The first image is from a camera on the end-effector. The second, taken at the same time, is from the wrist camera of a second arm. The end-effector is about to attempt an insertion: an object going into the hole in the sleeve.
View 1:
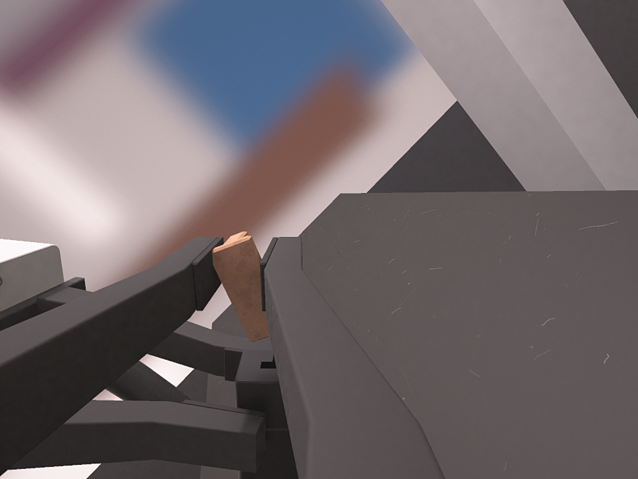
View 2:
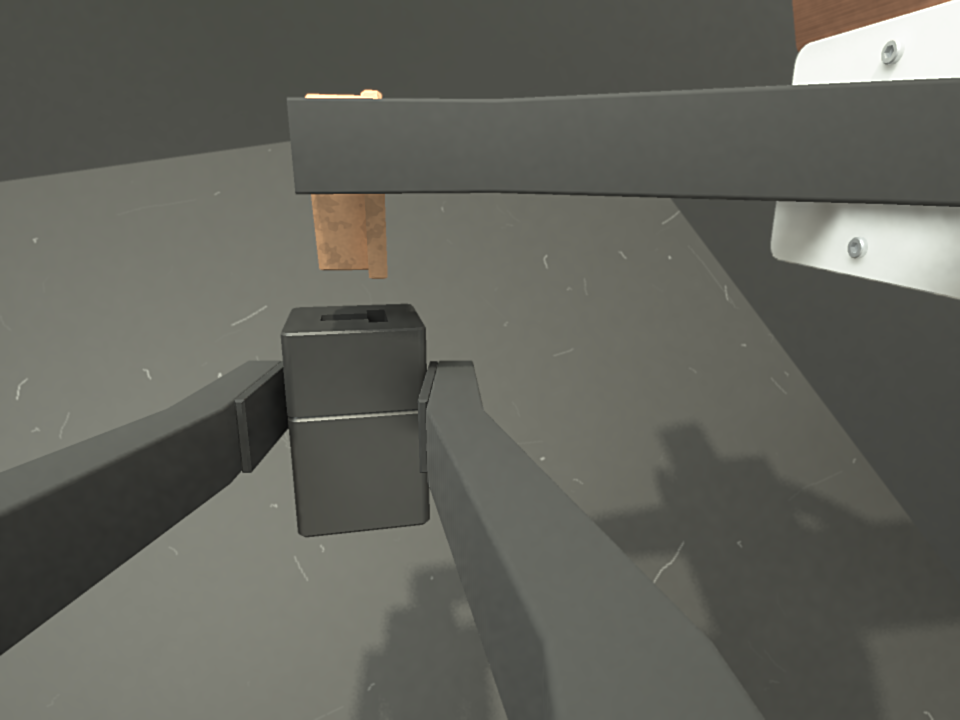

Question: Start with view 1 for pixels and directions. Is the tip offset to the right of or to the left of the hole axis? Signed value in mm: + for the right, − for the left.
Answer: -2.8
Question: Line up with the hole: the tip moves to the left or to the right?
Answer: Right
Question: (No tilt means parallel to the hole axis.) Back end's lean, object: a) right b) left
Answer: b
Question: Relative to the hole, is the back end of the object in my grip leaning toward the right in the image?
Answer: No
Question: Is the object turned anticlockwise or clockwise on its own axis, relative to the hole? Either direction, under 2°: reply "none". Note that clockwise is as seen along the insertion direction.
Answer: Clockwise
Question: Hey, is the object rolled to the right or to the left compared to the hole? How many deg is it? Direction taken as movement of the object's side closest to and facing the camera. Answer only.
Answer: 3° left
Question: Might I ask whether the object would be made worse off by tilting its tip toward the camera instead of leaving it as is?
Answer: Yes
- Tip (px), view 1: [273, 327]
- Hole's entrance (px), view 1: [282, 356]
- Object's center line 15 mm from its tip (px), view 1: [253, 283]
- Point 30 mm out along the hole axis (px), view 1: [282, 266]
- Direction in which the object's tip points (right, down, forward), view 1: [0.36, 0.90, 0.25]
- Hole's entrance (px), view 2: [353, 316]
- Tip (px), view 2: [354, 264]
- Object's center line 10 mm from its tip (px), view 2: [350, 215]
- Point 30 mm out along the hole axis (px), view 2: [345, 156]
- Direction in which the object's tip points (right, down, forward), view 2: [-0.06, 0.79, 0.61]
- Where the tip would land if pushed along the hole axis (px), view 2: [357, 319]
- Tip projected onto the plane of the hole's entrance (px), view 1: [273, 357]
